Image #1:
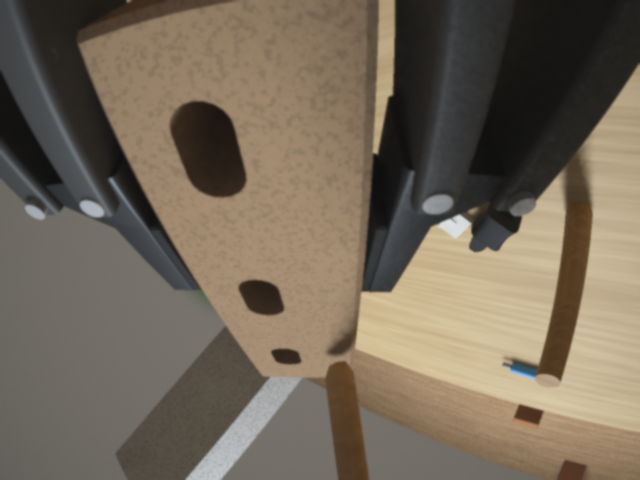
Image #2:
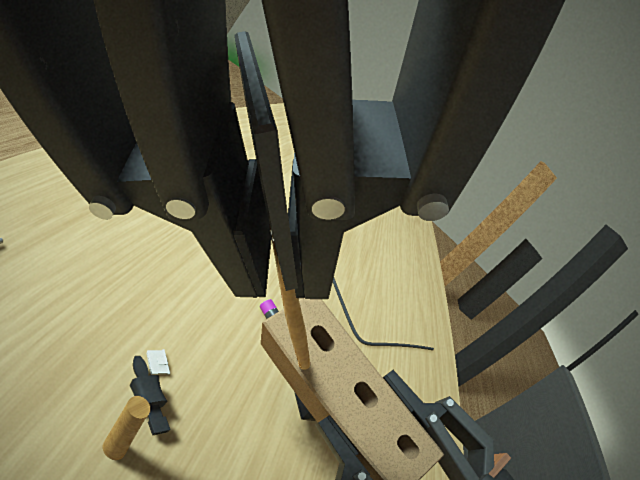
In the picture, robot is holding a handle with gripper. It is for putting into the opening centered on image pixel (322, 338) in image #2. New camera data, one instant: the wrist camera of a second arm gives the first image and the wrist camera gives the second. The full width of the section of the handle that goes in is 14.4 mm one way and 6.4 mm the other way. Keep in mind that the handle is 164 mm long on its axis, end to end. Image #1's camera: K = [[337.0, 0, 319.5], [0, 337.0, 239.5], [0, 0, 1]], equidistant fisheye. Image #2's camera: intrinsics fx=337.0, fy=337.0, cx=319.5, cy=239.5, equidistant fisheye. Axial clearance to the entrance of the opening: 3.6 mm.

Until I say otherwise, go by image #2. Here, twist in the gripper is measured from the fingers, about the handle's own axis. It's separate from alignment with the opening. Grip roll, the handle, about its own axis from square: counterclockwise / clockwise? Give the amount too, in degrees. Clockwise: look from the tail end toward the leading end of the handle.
counterclockwise, 16°

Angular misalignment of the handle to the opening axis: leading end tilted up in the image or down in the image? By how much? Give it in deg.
down, 3°

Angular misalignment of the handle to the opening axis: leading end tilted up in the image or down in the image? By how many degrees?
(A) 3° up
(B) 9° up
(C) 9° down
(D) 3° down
D

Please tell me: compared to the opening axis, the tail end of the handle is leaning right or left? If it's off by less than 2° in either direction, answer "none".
left

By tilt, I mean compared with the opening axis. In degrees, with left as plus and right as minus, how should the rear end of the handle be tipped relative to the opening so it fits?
-11°

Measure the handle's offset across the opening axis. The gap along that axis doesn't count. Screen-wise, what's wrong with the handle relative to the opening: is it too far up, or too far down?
It's too far down on the screen.

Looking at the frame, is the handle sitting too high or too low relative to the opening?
Too low

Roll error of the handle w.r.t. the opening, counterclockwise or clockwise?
clockwise

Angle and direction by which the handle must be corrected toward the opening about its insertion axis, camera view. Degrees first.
22° counterclockwise
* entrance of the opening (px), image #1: (286, 357)
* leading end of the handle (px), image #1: (337, 363)
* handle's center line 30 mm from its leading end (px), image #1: (349, 453)
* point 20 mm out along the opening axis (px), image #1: (283, 413)
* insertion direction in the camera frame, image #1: [0.01, -0.78, 0.63]
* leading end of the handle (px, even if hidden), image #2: (303, 358)
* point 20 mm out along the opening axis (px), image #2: (329, 329)
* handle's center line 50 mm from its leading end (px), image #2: (297, 332)
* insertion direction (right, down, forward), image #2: [-0.18, 0.49, 0.85]
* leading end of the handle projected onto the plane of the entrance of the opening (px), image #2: (302, 359)
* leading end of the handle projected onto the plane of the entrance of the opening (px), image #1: (337, 353)
